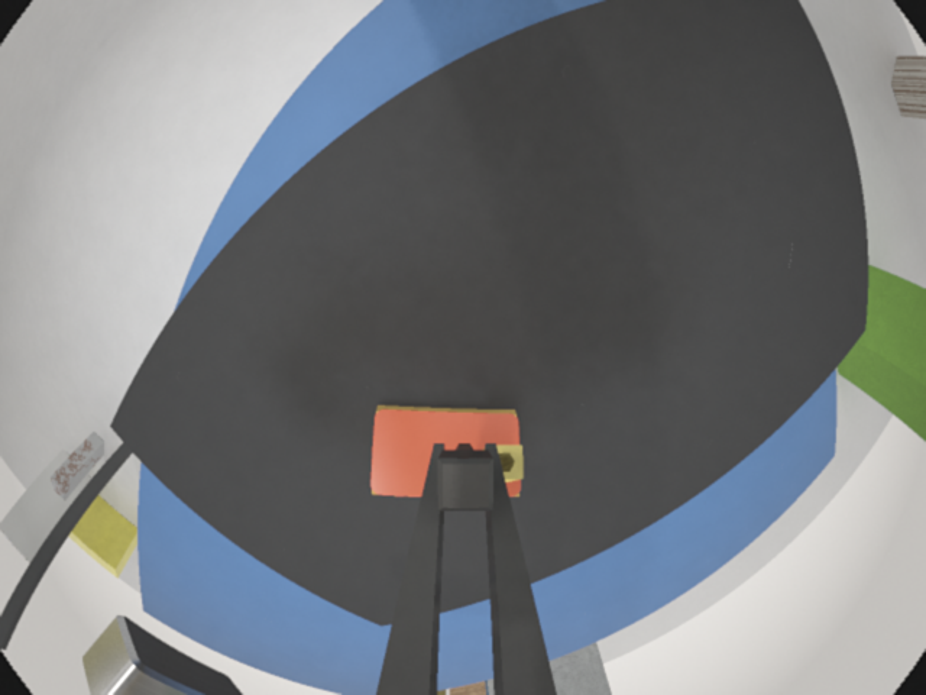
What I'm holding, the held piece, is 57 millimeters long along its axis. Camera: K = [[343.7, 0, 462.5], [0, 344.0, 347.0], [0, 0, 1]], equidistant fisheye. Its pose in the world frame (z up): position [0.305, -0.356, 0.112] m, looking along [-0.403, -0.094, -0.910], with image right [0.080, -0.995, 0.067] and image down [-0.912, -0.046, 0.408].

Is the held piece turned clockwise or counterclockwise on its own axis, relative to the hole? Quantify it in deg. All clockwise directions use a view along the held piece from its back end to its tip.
1° counterclockwise
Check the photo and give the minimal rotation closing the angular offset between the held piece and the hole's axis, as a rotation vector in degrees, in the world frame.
[4, 15, -4]
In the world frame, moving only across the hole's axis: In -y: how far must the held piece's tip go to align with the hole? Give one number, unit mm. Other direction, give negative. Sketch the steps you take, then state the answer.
Move right ≈ 15.3 mm, along [0.00, -1.00, 0.00]
Move down in the image ≈ 3.5 mm, along [-0.66, 0.00, 0.75]
y: 15.3 × -1.0 + 3.5 × 0.0 = -15.3 mm
Answer: 15.3
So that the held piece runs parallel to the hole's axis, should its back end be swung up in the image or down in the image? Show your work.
Tip at (464, 452)
50 mm back along its center line: (465, 479)
If it were straight, that would be at (488, 423)
The difference has a component of 55.9 px down in the image
At about 4.44 px/mm, that's 55.9 / 4.44 = 12.6 mm
Its back end leans asin(12.6 / 50) = 15° that way, so its tip points up in the image
Answer: Up
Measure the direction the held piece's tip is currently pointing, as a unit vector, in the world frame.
[-0.56, -0.10, -0.82]
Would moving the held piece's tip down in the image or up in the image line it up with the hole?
Down
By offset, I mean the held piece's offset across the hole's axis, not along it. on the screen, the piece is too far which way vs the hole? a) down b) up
b
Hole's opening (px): (504, 462)
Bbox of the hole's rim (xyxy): [494, 452, 514, 471]
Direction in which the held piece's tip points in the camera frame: [0.00, 0.18, 0.98]
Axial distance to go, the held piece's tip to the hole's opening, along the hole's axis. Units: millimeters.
Can't tell exactly when looking along the axis: roughly 0 to 8 mm. A side view would settle it.
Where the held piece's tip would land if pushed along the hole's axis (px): (463, 453)
